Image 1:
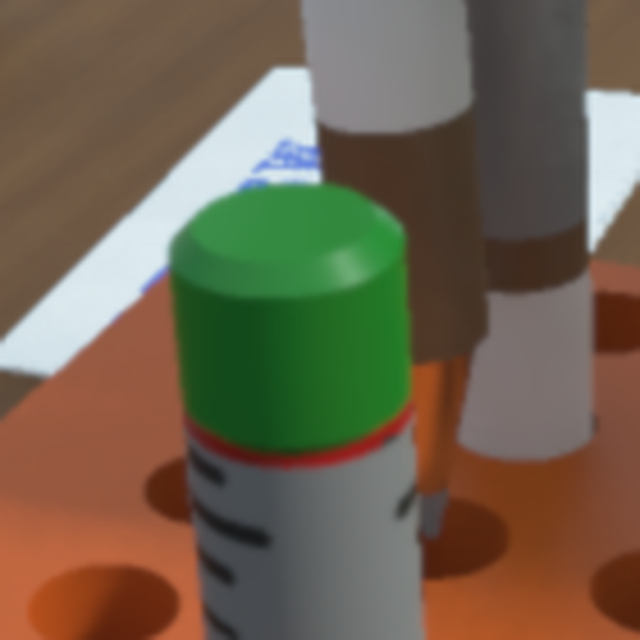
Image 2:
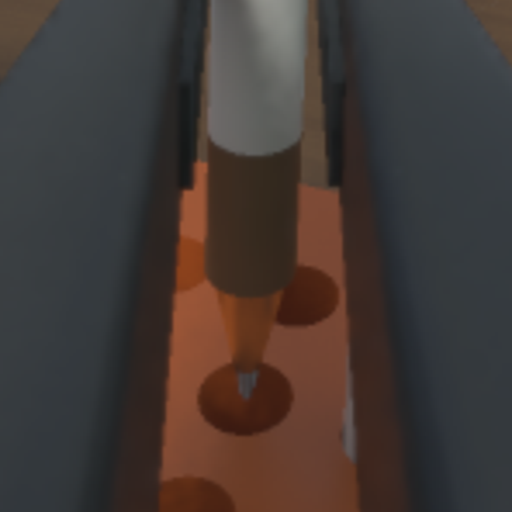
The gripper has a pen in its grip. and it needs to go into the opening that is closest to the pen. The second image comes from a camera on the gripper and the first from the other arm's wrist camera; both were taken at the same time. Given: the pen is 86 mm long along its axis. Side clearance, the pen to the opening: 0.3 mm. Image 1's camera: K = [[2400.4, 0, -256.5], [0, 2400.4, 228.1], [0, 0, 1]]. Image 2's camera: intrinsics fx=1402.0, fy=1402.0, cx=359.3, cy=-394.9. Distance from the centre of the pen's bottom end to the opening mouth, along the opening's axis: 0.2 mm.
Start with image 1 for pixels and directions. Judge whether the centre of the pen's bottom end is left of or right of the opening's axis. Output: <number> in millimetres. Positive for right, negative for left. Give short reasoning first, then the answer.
Leading end at (431, 534), opening at (431, 536)
Gap along the axis ≈ 0.2 mm
Pushed straight in, it lands at (431, 536)
Its miss has a component of 0.2 px right
Scale that way ≈ 16.21 px/mm
Offset = 0.2 / 16.21 = 0.0 mm
Answer: 0.0
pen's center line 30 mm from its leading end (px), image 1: (391, 102)
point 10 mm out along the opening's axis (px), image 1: (424, 401)
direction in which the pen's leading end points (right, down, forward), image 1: [0.19, 0.90, 0.39]
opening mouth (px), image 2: (245, 396)
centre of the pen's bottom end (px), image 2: (246, 395)
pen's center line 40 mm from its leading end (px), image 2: (258, 33)
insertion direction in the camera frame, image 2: [-0.03, 0.97, 0.23]
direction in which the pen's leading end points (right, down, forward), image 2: [-0.05, 0.98, 0.20]
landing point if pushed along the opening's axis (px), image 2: (246, 396)
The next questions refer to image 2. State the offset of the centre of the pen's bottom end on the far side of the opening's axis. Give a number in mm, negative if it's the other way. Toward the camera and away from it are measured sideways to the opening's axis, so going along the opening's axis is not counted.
0.0
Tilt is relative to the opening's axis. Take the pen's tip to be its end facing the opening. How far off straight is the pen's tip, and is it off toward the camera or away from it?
2°, toward the camera
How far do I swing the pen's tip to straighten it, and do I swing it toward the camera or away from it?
2°, away from the camera
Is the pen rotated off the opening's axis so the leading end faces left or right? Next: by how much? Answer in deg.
left, 1 degree
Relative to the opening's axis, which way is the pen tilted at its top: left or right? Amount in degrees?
right, 1 degree
